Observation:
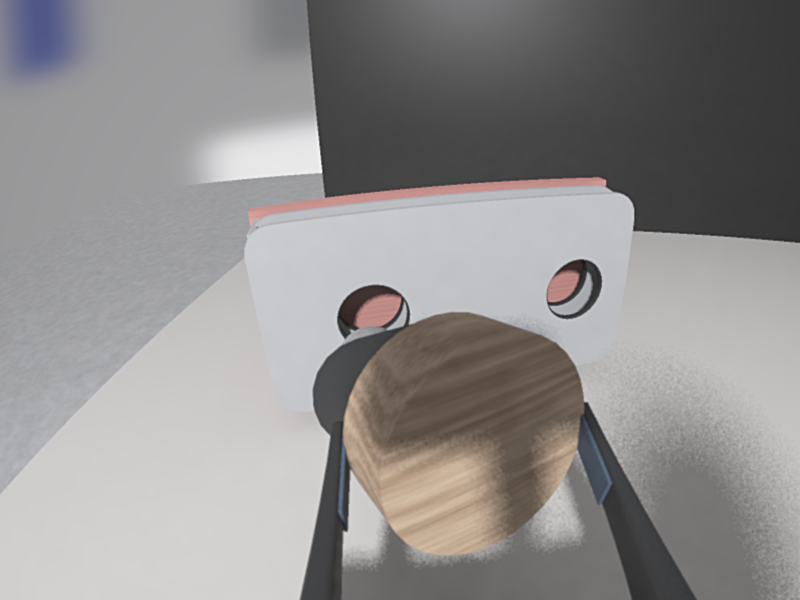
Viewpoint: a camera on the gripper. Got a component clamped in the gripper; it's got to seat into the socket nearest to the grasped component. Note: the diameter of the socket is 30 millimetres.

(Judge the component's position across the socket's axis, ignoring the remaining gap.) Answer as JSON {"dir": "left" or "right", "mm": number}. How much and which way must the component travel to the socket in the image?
{"dir": "right", "mm": 6}
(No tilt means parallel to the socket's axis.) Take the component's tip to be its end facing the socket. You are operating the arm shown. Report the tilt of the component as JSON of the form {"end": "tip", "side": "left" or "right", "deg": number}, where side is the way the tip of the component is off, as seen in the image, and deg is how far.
{"end": "tip", "side": "left", "deg": 17.9}
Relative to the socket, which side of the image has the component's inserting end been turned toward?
Left
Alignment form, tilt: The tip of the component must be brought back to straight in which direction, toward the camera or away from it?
The tip must be brought back 11.5° toward the camera.
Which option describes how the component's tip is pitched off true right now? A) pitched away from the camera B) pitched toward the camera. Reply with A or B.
A
